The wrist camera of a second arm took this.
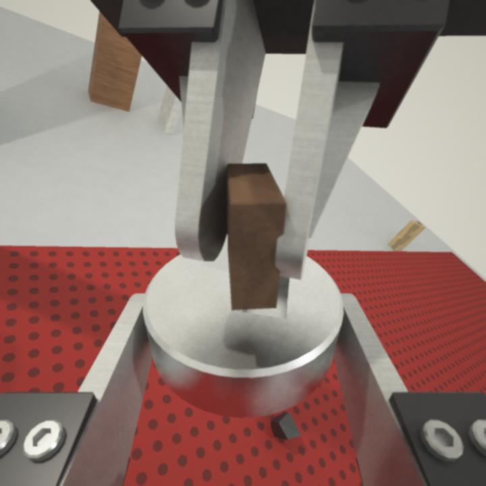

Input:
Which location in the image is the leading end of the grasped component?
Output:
[248, 277]
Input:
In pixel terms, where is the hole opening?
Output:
[268, 286]
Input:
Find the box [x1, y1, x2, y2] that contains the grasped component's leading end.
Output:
[227, 251, 276, 311]
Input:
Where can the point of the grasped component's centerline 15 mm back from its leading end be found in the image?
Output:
[250, 215]
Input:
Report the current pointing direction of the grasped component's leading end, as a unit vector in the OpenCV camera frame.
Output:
[-0.01, 0.85, 0.52]
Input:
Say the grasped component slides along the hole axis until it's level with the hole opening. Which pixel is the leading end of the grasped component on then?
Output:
[247, 322]
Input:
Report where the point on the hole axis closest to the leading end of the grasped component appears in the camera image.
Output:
[272, 244]
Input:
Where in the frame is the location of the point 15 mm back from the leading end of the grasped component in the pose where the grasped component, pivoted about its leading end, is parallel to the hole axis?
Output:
[250, 215]
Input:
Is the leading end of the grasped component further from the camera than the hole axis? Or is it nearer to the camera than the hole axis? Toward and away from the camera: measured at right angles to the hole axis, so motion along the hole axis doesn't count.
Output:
Nearer
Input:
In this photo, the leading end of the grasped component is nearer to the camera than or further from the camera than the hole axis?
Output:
Nearer
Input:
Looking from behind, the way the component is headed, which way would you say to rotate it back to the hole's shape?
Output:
Clockwise.
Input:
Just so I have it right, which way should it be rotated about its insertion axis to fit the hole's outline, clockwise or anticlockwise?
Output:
Clockwise
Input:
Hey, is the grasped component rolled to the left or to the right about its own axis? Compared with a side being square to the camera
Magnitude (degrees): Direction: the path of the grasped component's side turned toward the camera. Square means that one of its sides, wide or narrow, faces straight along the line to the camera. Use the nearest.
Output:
6.6° right
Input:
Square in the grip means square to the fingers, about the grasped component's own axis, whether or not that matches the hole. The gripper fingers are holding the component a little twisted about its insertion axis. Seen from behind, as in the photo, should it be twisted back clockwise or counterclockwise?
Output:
Clockwise
